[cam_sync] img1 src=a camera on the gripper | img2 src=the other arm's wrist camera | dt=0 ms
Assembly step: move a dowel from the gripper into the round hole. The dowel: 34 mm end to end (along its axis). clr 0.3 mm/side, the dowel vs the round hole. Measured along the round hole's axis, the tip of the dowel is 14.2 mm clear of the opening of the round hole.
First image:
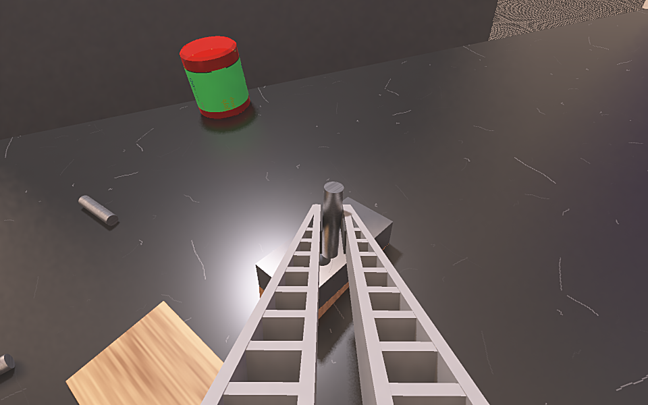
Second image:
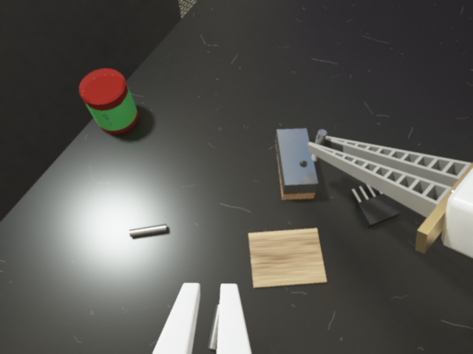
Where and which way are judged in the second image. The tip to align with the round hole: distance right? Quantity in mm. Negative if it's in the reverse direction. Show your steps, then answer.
Tip at (315, 158), round hole at (303, 163)
Gap along the axis ≈ 14.2 mm
Pushed straight in, it lands at (312, 167)
Its miss has a component of 9.6 px right
Scale that way ≈ 1.06 px/mm
Offset = 9.6 / 1.06 = 9.1 mm
Final answer: -9.1
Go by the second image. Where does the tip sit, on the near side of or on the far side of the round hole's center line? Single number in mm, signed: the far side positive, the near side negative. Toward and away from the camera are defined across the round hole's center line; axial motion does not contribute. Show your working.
The second image: tip at (315, 158), round hole at (303, 163)
The first image: tip at (329, 252), round hole at (322, 259)
Let g be the gap along the axis, d the offset away from the second image's camera, and s the offset to the right in the second image
s ≈ 9.0 mm
In the second image it looks 7.7 mm out along the axis: 0.61 g + 0.79 d - 0.02 s = 7.7
In the first image it looks 3.1 mm across the axis (right is positive): 0.89 d + 0.45 s = 3.1
Solving: g = 14.3 mm, d = -1.1 mm
Final answer: -1.1
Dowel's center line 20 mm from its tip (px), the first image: (332, 216)
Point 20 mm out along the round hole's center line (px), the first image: (322, 228)
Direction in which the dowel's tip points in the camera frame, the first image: [-0.04, 0.79, 0.61]
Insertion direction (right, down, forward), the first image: [-0.01, 0.77, 0.64]
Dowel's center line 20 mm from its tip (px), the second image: (319, 143)
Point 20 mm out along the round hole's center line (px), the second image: (307, 151)
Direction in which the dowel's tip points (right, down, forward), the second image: [0.02, 0.58, 0.82]
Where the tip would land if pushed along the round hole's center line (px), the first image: (328, 273)
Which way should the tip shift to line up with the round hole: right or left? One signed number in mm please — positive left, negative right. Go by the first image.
3.2
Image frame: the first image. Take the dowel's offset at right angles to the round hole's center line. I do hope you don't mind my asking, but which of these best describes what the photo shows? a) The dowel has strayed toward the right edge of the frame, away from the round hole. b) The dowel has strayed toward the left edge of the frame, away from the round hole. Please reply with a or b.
a
